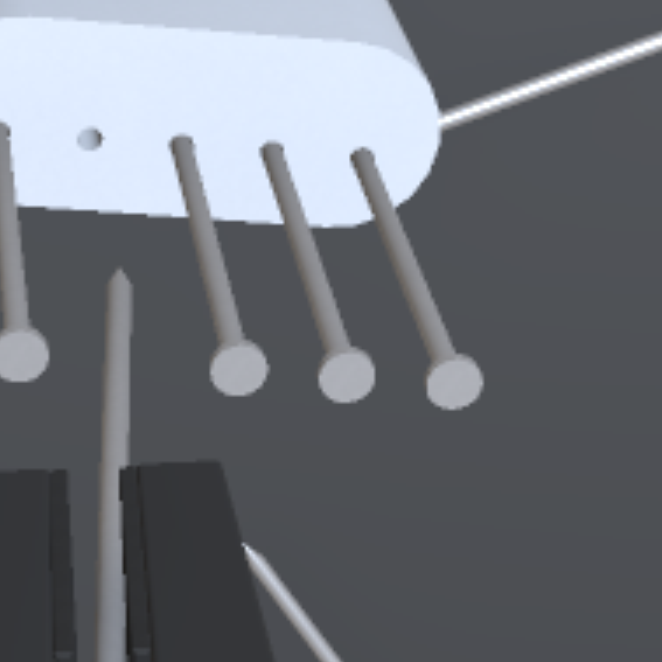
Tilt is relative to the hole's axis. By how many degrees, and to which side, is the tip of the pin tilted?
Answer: 6° to the right
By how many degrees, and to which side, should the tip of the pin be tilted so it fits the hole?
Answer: 6° to the left
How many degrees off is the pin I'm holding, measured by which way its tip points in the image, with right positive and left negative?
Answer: 6°
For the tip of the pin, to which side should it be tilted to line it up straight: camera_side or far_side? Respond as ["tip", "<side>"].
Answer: ["tip", "far_side"]
